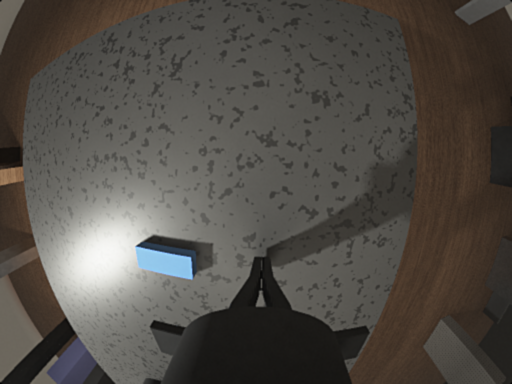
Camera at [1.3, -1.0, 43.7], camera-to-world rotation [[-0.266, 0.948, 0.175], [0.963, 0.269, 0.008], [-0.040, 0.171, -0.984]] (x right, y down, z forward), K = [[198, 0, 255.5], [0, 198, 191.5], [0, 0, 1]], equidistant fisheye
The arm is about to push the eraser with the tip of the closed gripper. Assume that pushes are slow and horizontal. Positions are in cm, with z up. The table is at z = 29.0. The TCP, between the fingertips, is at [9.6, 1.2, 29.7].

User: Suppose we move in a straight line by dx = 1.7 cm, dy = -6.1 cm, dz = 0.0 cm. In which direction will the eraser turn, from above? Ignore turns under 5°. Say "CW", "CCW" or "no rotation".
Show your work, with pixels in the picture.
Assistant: The push goes from [261, 266] to [187, 262].
In the picture, it goes mostly left.
The center of mass is at [165, 260].
The push's line passes through the center of mass.
Pushing left, through the center of mass, slides it with almost no turn.
Answer: no rotation

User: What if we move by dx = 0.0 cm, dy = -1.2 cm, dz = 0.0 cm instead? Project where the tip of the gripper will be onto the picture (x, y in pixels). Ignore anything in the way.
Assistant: [247, 262]

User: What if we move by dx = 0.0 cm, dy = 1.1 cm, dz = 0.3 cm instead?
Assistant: [275, 271]
